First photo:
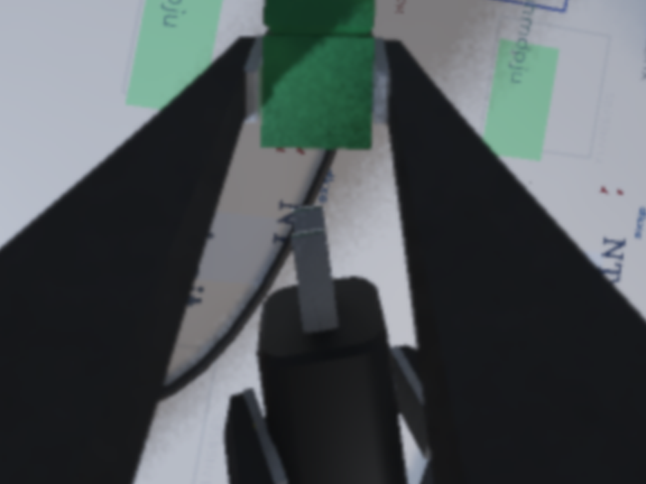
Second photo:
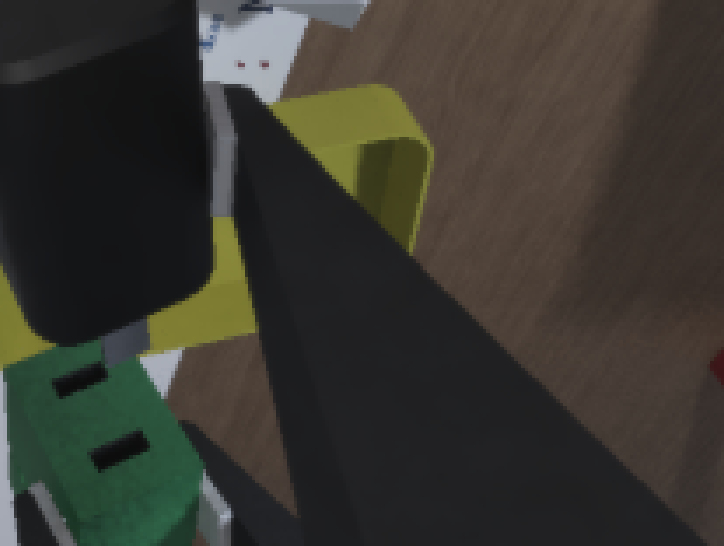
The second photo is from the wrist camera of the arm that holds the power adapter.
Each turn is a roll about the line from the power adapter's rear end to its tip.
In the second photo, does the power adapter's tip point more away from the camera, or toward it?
away

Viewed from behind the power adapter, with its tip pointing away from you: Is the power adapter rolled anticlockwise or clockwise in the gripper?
anticlockwise

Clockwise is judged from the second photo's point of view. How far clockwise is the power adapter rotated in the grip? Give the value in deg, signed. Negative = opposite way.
-24

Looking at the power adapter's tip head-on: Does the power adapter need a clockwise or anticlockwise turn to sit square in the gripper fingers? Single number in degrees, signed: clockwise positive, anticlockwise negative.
-24

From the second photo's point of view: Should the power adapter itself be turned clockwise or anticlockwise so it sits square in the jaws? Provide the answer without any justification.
clockwise
